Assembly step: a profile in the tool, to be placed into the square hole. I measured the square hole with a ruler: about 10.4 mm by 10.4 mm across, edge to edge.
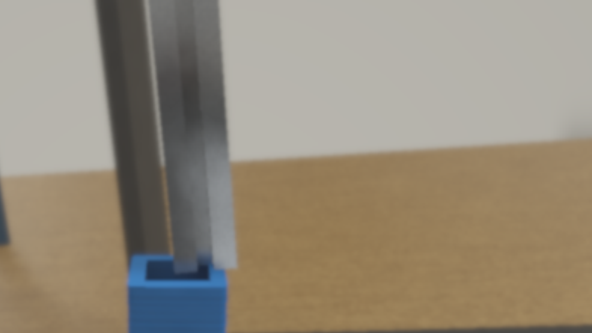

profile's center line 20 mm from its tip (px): [194, 139]
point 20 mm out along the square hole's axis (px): [178, 146]
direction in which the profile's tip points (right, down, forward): [0.09, 0.93, 0.36]
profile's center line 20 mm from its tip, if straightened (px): [206, 139]
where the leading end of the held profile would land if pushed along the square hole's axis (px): [204, 264]
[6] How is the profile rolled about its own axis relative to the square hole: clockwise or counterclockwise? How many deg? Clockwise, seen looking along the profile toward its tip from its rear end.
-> 1 degree counterclockwise
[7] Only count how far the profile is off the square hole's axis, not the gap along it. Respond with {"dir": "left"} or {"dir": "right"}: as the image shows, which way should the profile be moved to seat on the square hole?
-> {"dir": "left"}
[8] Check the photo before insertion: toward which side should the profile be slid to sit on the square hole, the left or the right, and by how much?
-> The left, 4.4 mm
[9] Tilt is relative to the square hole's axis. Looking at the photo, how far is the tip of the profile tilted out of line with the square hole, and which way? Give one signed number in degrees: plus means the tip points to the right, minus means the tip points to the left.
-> 6°
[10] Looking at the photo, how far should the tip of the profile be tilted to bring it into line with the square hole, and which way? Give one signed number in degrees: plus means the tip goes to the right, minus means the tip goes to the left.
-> -6°
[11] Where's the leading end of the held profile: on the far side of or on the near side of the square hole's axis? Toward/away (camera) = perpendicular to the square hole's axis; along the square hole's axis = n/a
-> far side
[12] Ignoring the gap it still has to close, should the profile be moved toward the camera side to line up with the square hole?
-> Yes
